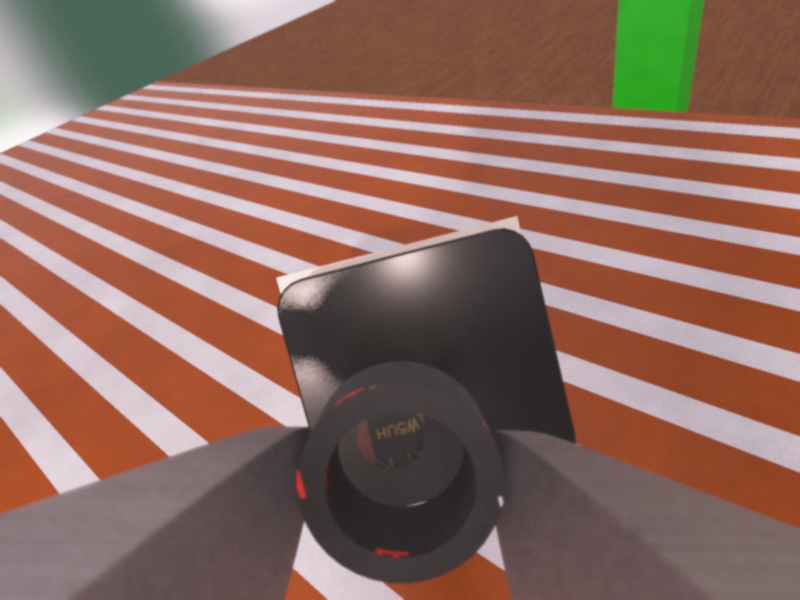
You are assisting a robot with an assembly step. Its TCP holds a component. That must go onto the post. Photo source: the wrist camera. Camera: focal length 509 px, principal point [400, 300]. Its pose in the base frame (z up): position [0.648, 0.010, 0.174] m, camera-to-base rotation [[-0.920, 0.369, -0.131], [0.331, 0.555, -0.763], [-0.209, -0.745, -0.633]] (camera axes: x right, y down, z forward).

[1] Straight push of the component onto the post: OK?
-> Yes. It's lined up and straight, so push it straight on.
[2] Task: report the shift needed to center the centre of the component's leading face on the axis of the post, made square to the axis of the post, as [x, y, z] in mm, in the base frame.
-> [2.3, -0.4, -0.1]
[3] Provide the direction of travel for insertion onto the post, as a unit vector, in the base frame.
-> [-0.17, -0.81, -0.57]
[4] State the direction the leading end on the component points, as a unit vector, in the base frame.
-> [-0.17, -0.81, -0.56]
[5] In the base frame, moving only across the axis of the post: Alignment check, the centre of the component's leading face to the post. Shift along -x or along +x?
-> +x
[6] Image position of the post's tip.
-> [391, 439]
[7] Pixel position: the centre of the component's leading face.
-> [401, 446]
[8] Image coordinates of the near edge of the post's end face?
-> [392, 414]
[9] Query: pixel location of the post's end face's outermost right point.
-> [416, 440]
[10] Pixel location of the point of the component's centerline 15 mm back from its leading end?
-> [400, 477]
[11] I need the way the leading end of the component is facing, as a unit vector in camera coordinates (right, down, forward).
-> [0.01, -0.09, 1.00]
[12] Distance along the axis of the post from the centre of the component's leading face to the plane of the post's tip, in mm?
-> 5 mm
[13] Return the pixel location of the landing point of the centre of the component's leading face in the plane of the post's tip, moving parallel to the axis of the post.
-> [401, 436]
